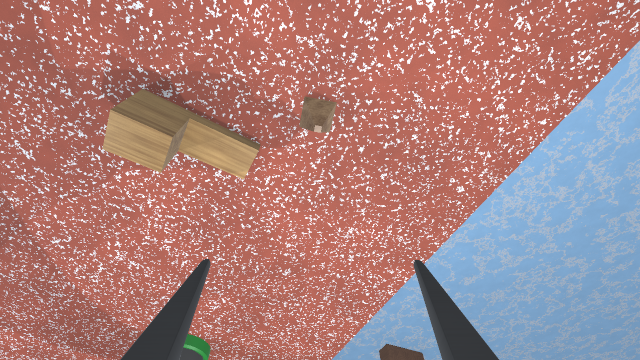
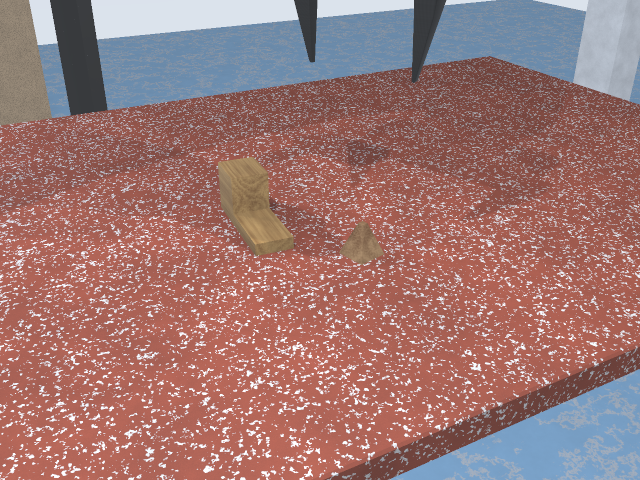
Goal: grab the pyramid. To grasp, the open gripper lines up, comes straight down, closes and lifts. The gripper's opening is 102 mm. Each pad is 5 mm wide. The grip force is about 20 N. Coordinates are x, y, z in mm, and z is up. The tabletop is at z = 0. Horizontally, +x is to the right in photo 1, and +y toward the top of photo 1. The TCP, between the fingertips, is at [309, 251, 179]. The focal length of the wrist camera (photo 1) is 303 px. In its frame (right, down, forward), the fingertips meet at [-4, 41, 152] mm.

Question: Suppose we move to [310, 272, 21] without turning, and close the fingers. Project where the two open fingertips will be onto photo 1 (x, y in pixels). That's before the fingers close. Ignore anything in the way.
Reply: [258, 107] and [372, 109]

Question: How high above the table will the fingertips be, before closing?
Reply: 21 mm

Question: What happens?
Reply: The fingers miss it, and close on air.

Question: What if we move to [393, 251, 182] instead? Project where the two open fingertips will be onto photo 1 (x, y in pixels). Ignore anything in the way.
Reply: [379, 265] and [583, 265]

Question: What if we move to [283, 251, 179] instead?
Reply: [158, 262] and [363, 262]

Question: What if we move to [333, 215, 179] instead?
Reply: [265, 304] and [445, 305]

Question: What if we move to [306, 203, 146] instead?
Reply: [234, 272] and [385, 272]
